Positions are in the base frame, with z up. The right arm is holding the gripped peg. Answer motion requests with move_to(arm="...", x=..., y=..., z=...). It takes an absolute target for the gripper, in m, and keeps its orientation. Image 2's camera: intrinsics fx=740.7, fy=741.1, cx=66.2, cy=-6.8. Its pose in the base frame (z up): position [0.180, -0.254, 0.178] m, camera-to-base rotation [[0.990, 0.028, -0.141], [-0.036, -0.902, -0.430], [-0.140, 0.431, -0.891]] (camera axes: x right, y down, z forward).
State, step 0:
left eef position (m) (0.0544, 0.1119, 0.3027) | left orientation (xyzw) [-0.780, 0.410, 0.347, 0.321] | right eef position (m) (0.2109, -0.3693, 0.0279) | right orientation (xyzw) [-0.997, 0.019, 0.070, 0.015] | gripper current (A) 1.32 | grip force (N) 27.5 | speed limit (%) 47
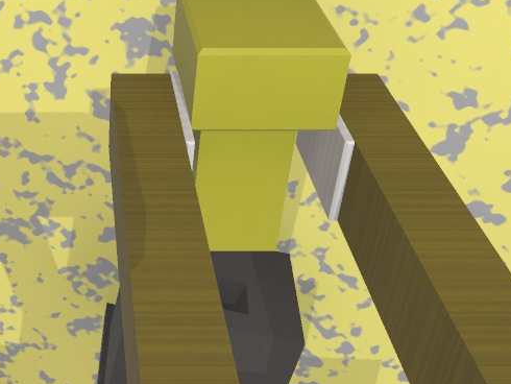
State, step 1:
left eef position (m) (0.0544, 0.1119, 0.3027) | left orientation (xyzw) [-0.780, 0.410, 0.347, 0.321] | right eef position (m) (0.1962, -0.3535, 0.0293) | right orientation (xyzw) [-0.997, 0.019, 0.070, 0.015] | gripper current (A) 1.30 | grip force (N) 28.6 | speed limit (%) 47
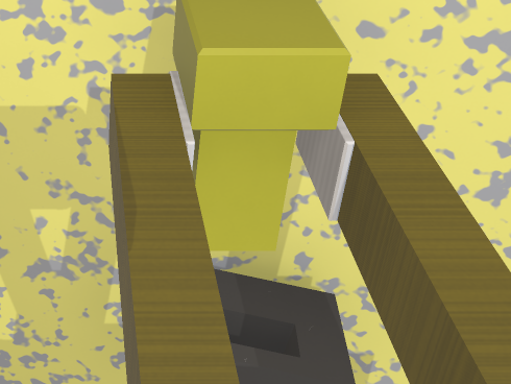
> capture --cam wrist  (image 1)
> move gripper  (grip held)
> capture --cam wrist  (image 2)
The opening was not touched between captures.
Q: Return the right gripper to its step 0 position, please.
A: move_to(arm="right", x=0.2109, y=-0.3693, z=0.0279)
